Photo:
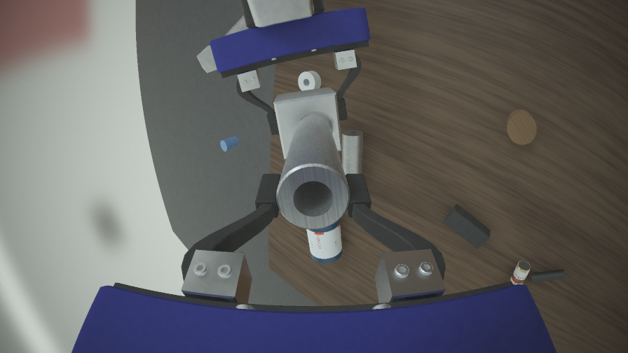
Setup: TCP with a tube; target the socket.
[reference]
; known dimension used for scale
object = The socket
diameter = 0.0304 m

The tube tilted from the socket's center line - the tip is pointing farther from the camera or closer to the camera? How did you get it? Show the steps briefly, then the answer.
If it were straight, the tube would be seen about 16° from end-on
It's seen about 13° from end-on
Its rear end leans 16 - 13 = 3° closer to the camera, so its tip points farther from the camera
=> farther
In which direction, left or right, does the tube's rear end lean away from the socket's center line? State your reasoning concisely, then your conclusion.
Tip at (313, 133)
50 mm back along its center line: (313, 151)
If it were straight, that would be at (318, 155)
The difference has a component of 3.9 px left
At about 1.61 px/mm, that's 3.9 / 1.61 = 2.4 mm
Its rear end leans asin(2.4 / 50) = 3° that way, so its tip points right
=> left
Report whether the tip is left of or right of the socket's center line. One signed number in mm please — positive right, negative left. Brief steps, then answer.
Tip at (313, 133), socket at (316, 130)
Gap along the axis ≈ 22.7 mm
Pushed straight in, it lands at (311, 126)
Its miss has a component of 4.2 px left
Scale that way ≈ 1.13 px/mm
Offset = 4.2 / 1.13 = 3.7 mm
=> -3.7
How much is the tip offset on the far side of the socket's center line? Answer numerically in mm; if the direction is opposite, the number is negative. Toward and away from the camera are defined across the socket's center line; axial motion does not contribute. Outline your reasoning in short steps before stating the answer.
Tip at (313, 133), socket at (316, 130)
Gap along the axis ≈ 22.7 mm
Pushed straight in, it lands at (311, 126)
Its miss has a component of 4.7 px closer to the camera
Scale that way ≈ 1.08 px/mm
Offset = 4.7 / 1.08 = 4.4 mm
=> -4.4
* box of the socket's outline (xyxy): [299, 113, 333, 146]
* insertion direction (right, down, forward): [-0.07, -0.43, 0.90]
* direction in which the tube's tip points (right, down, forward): [0.00, -0.38, 0.92]
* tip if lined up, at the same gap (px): (318, 137)
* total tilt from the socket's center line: 5°
